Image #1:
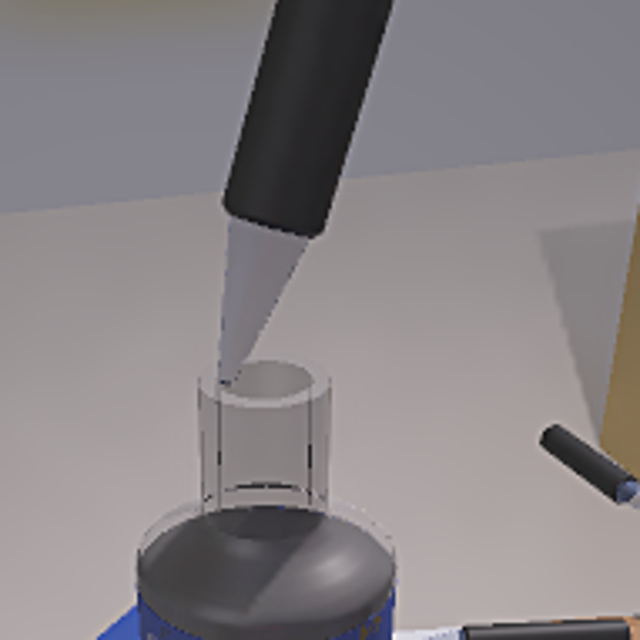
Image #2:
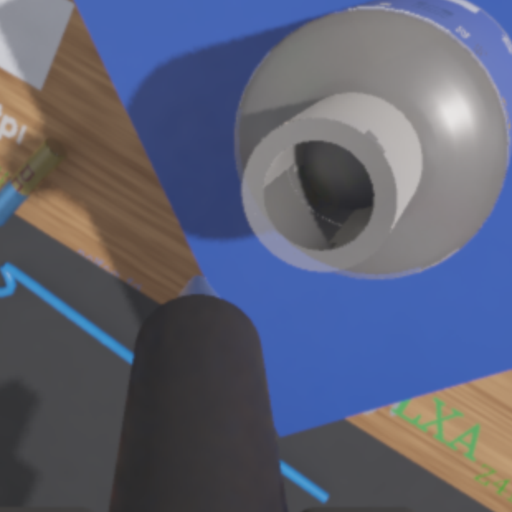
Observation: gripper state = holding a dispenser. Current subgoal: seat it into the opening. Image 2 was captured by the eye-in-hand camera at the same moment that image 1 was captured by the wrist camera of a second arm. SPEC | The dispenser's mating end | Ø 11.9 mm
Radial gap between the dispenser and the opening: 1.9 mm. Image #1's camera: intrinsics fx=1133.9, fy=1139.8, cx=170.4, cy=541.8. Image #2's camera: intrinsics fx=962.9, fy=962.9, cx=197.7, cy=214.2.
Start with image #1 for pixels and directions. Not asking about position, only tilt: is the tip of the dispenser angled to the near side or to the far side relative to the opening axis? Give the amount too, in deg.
near side, 11°
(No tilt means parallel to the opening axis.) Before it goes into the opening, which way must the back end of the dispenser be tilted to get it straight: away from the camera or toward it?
The back end must be tilted 11° toward the camera.
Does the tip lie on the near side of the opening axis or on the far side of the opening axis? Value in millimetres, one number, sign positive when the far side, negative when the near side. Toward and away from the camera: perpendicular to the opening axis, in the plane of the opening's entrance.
-18
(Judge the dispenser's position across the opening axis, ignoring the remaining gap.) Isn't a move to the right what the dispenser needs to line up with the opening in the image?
Yes
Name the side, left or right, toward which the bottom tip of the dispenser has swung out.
left
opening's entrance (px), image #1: [264, 379]
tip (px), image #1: [224, 382]
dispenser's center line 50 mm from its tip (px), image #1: [329, 21]
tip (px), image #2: [198, 283]
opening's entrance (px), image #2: [317, 196]
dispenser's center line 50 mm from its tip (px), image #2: [198, 472]
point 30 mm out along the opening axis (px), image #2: [253, 260]
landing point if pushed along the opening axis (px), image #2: [215, 267]
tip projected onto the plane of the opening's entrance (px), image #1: [225, 428]
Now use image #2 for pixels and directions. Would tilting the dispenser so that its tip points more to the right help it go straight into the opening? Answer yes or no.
yes
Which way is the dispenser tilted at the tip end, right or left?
Left
